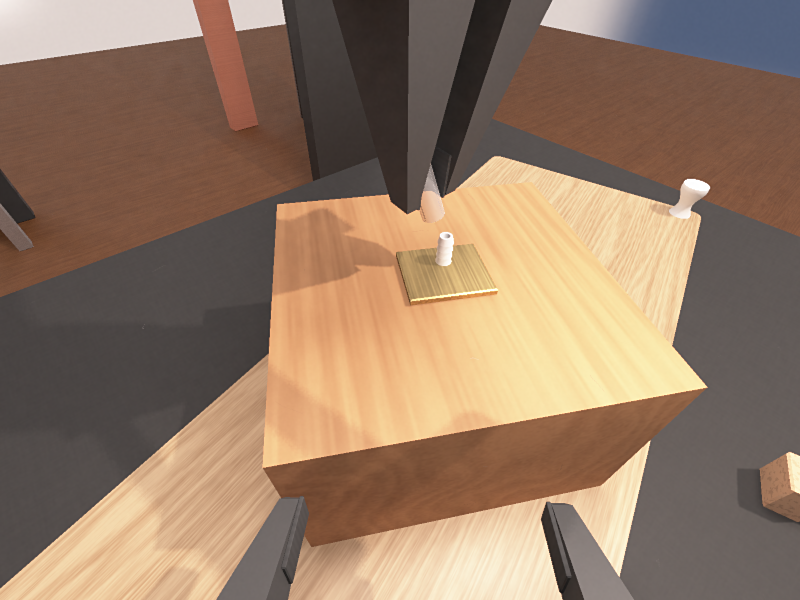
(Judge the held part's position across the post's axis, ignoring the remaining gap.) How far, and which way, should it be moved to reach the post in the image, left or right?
6.6 mm right
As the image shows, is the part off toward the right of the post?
No
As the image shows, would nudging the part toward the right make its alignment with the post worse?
No
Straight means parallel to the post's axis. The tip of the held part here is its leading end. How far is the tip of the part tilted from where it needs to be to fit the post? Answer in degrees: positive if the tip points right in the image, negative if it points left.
+19.0°
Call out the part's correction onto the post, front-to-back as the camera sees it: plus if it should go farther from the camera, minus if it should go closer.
-2.3 mm
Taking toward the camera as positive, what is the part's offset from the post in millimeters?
-2.3 mm
